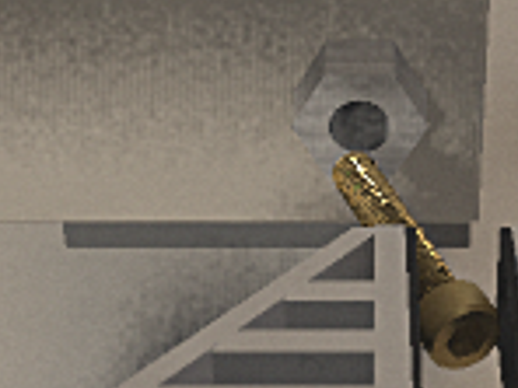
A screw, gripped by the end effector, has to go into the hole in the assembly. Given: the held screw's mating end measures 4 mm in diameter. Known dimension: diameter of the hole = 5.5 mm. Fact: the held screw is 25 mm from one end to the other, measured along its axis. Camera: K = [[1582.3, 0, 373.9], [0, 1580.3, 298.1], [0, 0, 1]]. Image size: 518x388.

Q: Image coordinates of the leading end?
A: (352, 170)

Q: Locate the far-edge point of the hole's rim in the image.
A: (359, 153)

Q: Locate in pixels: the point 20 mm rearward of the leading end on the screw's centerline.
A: (442, 303)

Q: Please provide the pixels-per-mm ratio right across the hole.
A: 11.1

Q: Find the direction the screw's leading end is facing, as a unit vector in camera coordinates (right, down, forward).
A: [-0.36, -0.58, 0.74]

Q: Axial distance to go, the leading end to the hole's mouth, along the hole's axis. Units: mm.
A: 7.2 mm

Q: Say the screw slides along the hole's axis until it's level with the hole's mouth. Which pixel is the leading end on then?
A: (353, 125)

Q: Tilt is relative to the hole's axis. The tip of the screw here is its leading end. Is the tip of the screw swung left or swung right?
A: It's swung left.

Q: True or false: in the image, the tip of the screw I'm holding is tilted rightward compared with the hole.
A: False

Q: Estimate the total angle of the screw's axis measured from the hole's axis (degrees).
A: 20.9°
